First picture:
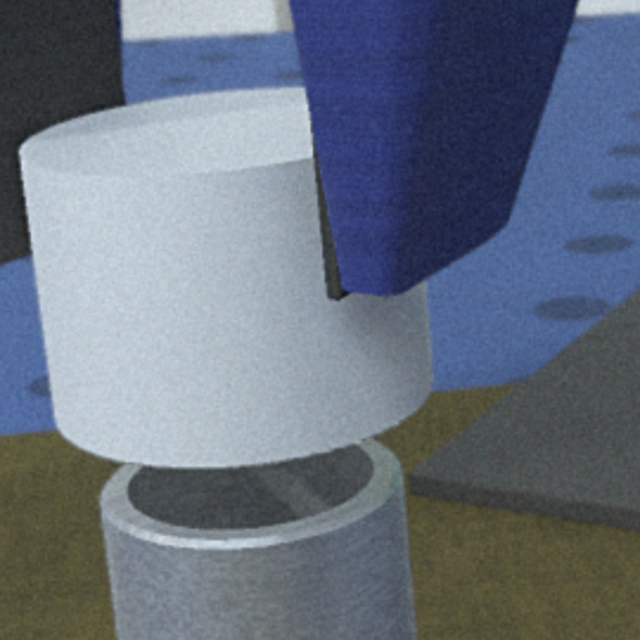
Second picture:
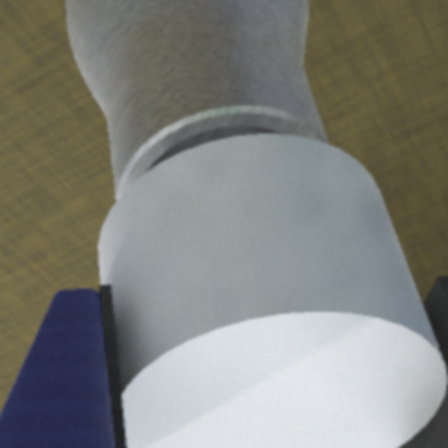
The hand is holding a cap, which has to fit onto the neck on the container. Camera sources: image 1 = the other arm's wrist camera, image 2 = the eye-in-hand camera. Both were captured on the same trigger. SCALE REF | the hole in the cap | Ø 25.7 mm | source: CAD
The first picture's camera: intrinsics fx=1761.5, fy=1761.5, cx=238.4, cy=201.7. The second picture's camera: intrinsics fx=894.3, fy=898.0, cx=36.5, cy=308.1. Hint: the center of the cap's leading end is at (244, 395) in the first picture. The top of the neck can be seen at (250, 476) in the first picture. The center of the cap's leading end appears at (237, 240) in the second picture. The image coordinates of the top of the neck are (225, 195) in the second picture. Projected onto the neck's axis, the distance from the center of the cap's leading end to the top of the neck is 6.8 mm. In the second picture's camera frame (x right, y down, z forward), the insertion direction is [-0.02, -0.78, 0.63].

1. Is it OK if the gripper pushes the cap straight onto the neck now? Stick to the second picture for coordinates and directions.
Yes. It's lined up and straight, so guide it straight on.
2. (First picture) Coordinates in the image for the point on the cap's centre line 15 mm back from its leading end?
(224, 209)
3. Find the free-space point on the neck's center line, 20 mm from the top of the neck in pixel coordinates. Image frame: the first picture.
(223, 232)
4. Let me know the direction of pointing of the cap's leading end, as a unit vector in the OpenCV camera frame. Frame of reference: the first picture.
[0.10, 0.97, 0.24]
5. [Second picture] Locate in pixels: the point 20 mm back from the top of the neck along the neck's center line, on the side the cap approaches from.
(257, 341)
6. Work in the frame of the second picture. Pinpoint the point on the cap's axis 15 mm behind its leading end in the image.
(263, 356)
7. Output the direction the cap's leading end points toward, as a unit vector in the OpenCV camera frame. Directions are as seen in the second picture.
[-0.02, -0.78, 0.63]
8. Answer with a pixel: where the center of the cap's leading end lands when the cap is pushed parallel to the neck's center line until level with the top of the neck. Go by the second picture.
(227, 195)
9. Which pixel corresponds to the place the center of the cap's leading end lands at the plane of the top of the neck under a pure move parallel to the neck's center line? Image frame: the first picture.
(252, 477)
